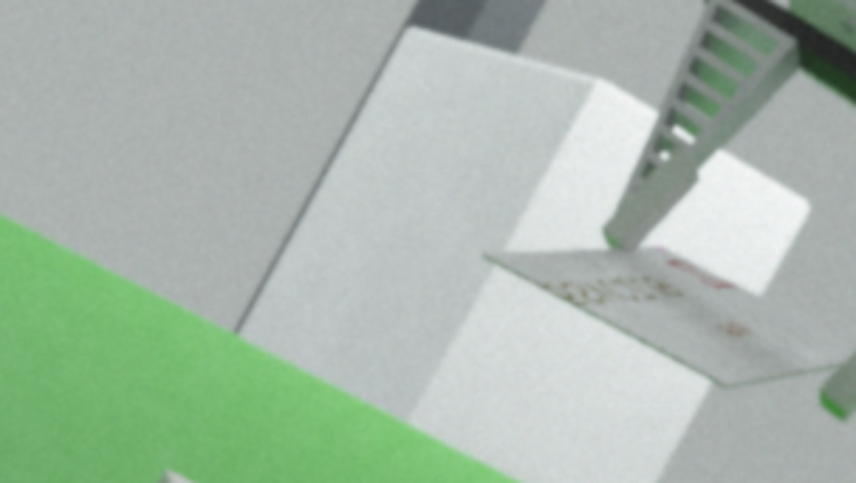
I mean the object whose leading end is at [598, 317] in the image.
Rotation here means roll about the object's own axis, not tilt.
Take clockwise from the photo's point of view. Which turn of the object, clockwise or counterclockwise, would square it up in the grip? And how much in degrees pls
Clockwise, 10°
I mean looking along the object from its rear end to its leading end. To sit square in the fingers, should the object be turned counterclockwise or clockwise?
Counterclockwise
